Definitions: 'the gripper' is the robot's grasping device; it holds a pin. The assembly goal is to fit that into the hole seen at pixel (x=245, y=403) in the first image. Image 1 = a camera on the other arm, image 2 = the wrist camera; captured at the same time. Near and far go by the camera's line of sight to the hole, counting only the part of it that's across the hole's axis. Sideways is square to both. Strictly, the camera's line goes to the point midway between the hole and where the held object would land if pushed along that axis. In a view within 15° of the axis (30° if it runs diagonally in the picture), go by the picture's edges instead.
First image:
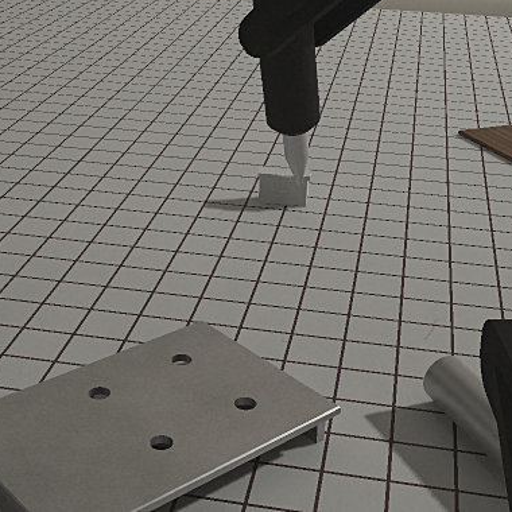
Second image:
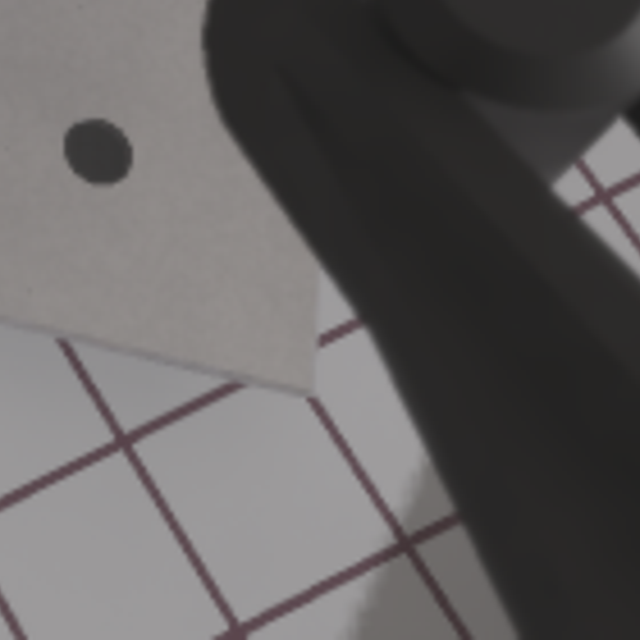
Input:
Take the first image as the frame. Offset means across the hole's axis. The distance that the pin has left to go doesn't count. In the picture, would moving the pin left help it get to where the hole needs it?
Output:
Yes
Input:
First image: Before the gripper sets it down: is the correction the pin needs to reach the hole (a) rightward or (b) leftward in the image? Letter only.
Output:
b
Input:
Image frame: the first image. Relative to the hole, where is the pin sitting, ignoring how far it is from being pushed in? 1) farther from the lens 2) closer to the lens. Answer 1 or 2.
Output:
2
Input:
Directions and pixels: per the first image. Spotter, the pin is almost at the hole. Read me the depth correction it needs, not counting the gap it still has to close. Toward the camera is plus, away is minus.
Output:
-10.0 mm
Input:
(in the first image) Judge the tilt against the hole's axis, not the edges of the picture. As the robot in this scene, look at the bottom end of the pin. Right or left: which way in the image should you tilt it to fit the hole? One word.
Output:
left
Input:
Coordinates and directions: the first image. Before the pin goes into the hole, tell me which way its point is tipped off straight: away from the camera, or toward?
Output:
Away
